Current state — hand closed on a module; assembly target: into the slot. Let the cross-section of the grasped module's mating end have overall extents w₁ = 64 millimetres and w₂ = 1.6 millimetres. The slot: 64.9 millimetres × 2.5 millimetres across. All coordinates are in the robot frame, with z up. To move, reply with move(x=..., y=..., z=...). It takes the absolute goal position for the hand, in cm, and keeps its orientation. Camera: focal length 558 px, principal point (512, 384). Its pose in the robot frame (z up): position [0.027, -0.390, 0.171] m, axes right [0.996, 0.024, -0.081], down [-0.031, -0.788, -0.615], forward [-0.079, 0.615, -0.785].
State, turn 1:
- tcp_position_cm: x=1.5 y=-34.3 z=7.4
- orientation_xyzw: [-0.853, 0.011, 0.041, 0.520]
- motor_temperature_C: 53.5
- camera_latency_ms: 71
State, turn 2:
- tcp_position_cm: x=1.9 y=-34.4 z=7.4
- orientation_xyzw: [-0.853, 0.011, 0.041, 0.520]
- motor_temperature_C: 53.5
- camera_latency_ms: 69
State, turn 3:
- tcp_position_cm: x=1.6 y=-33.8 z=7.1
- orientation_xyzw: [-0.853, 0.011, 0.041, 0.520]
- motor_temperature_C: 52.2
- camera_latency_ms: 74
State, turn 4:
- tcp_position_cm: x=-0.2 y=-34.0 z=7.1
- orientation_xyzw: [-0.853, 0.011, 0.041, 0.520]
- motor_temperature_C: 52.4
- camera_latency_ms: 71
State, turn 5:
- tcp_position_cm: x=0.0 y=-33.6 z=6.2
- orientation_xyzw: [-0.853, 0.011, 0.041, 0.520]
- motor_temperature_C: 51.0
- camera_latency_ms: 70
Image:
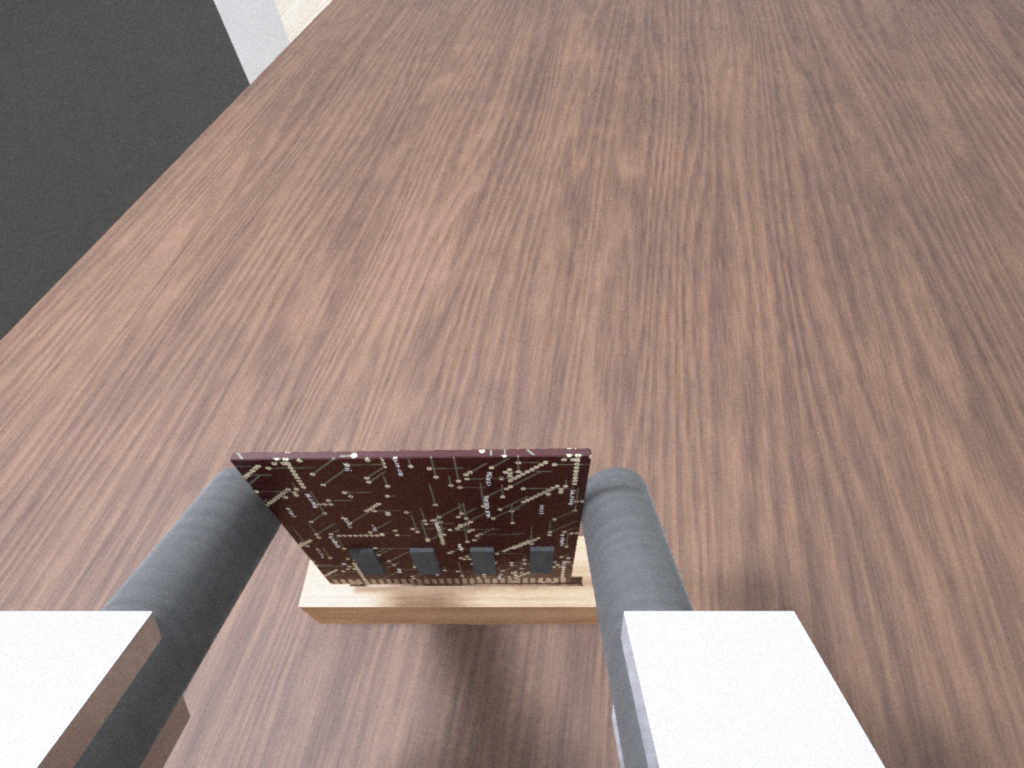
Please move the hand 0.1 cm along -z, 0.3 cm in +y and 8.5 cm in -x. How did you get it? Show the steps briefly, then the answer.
Now at x=0.0 y=-33.6 z=6.2
Move by x=-8.5 y=0.3 z=-0.1
x: 0.0 - 8.5 = -8.5
y: -33.6 + 0.3 = -33.3
z: 6.2 - 0.1 = 6.1
Answer: move(x=-8.5, y=-33.3, z=6.1)

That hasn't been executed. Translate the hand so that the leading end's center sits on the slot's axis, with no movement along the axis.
move(x=0.3, y=-33.4, z=6.2)

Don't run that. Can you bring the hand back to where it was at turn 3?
move(x=1.6, y=-33.8, z=7.1)
